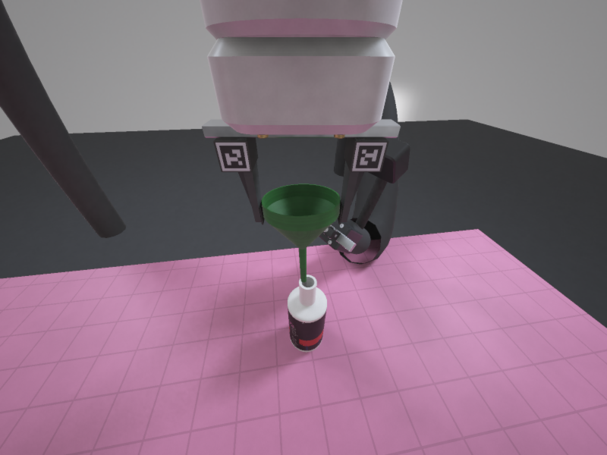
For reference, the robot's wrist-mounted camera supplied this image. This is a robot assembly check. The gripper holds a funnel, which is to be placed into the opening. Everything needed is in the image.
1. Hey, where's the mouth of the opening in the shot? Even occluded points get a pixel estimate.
(307, 282)
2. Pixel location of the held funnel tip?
(303, 280)
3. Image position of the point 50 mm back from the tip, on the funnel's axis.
(302, 233)
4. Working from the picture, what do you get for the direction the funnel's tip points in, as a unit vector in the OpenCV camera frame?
[0.03, 0.84, 0.54]
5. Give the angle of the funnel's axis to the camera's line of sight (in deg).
43.5°
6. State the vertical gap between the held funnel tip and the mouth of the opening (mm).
7.0 mm
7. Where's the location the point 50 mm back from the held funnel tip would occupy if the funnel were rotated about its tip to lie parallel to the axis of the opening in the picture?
(304, 237)
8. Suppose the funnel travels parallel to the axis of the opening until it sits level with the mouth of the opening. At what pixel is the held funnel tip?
(303, 285)
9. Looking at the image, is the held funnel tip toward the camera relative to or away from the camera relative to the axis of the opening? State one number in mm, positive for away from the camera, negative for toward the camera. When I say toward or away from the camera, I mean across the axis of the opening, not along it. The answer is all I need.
-3.5
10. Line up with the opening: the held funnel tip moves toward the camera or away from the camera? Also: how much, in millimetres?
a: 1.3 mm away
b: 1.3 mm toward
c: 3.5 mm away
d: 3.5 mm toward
c
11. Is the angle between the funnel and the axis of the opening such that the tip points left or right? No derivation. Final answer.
Right
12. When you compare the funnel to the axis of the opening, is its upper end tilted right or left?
Left
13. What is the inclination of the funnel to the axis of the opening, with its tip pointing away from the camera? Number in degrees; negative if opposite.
-6.4
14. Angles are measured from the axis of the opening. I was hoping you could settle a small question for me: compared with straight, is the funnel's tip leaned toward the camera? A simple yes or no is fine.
Yes
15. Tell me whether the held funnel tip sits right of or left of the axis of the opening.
Left
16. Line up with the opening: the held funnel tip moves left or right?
Right
